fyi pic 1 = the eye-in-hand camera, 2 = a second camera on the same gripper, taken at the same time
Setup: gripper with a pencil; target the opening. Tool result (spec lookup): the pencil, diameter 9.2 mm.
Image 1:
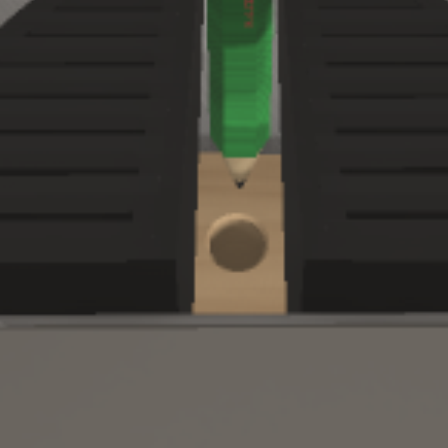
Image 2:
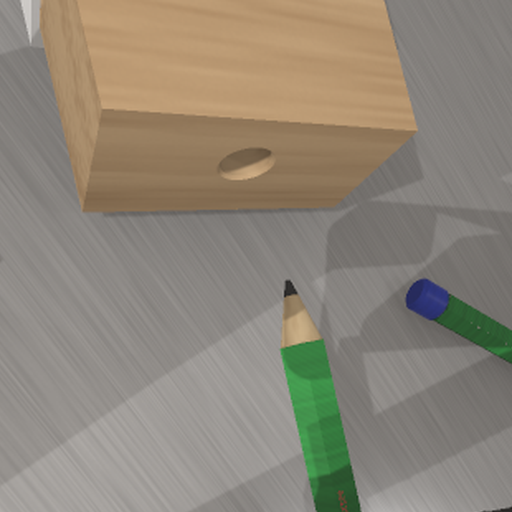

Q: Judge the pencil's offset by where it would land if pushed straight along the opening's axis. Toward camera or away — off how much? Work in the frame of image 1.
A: 4.5 mm toward the camera.

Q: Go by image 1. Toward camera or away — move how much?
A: 4.5 mm away from the camera.

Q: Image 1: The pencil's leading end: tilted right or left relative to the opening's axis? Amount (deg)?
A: right, 1.5°

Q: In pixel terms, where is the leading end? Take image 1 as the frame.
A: (239, 186)

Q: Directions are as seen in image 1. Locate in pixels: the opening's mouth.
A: (237, 242)

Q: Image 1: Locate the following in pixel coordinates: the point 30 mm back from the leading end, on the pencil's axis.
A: (240, 51)

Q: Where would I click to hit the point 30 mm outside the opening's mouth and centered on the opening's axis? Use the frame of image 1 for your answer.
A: (241, 142)

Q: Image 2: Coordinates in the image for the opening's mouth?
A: (246, 164)

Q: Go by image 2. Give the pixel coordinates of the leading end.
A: (287, 280)

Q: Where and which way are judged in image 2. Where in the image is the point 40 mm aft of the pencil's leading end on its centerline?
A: (334, 493)

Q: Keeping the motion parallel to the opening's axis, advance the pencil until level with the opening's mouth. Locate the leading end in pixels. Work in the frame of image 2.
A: (256, 151)

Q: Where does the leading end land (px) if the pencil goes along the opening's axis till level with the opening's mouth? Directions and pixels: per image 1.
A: (236, 265)
